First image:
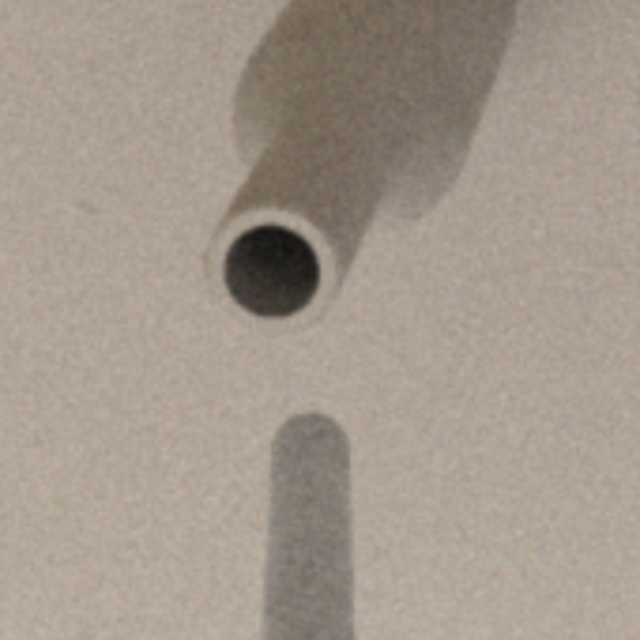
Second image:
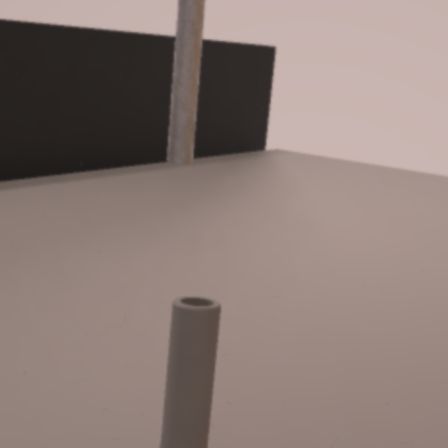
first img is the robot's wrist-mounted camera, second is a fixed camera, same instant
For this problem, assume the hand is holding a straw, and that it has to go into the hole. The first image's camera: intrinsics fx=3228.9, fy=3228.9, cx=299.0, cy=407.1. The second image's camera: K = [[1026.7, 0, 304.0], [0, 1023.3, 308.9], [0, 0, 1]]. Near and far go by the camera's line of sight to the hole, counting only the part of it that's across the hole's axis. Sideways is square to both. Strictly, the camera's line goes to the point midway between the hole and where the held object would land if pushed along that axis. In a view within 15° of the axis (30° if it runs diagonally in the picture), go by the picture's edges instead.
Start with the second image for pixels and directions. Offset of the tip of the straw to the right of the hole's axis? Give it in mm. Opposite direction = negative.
-5.8

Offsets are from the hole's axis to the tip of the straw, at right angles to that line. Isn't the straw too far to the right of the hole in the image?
No

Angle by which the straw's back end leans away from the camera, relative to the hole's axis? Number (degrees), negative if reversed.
-8

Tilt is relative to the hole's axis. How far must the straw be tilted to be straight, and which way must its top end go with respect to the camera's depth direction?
8 degrees, top end away from the camera

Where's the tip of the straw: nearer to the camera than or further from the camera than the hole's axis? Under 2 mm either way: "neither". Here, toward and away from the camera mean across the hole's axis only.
Nearer

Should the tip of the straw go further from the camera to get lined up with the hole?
Yes
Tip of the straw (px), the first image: (310, 450)
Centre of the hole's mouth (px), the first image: (271, 271)
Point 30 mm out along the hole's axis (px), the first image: (201, 403)
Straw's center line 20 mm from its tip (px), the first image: (309, 545)
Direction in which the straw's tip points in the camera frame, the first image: [0.01, -0.26, 0.97]
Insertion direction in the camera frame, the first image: [0.14, -0.31, 0.94]
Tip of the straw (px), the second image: (179, 160)
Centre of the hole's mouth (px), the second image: (197, 302)
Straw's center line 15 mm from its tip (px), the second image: (185, 83)
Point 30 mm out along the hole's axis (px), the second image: (210, 156)
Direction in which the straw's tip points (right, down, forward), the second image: [-0.12, 0.91, 0.39]
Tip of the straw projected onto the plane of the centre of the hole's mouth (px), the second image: (167, 305)
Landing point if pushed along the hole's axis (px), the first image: (365, 316)
